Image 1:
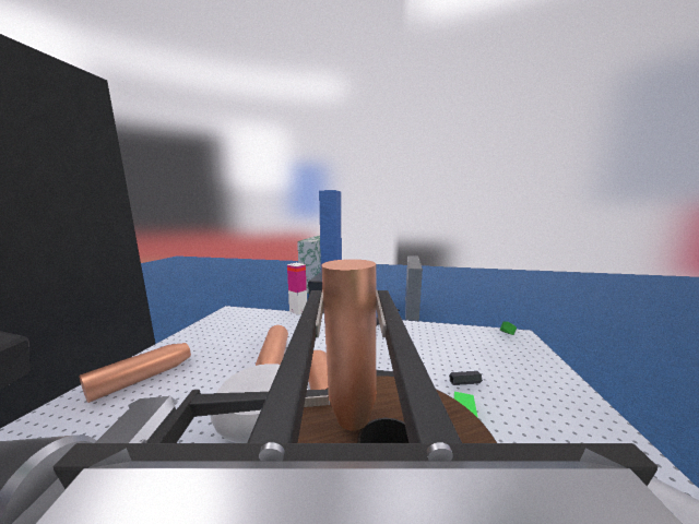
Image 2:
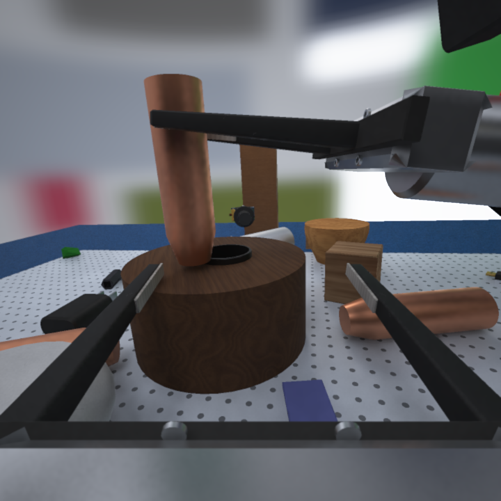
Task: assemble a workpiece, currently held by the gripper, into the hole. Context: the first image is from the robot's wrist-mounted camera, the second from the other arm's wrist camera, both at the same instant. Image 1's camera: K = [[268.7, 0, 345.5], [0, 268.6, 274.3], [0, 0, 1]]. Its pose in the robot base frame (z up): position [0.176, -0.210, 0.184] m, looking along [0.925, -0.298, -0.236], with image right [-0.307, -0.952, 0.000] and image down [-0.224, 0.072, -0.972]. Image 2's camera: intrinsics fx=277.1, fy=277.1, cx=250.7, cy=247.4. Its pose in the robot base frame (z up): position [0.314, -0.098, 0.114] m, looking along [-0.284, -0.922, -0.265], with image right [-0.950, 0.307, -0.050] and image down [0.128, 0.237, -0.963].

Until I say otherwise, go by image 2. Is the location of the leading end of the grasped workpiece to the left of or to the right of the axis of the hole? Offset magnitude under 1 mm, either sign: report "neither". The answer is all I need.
Left

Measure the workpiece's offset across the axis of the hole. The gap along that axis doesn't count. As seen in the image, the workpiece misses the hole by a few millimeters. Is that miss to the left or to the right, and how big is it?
To the left, 18.8 mm

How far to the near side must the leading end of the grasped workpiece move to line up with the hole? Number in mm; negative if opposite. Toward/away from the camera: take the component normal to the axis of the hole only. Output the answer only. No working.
-16.1

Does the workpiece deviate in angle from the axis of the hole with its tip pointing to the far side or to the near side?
Far side

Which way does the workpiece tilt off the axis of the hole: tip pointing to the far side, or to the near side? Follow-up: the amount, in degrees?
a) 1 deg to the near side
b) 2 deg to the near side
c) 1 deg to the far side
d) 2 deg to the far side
d
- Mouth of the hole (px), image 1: (390, 441)
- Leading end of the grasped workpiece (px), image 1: (353, 418)
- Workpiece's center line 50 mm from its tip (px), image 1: (350, 339)
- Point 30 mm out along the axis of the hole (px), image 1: (392, 392)
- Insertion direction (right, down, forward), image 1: [0.00, 0.97, 0.24]
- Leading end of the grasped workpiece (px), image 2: (194, 260)
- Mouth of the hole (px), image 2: (225, 250)
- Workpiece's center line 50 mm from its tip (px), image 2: (184, 171)
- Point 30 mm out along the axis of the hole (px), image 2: (221, 204)
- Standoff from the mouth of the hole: 0.4 mm
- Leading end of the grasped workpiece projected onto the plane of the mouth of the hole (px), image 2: (194, 261)
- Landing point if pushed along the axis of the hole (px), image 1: (353, 418)

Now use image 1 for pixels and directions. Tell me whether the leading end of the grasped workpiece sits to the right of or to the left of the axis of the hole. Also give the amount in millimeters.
Left, 20.6 mm
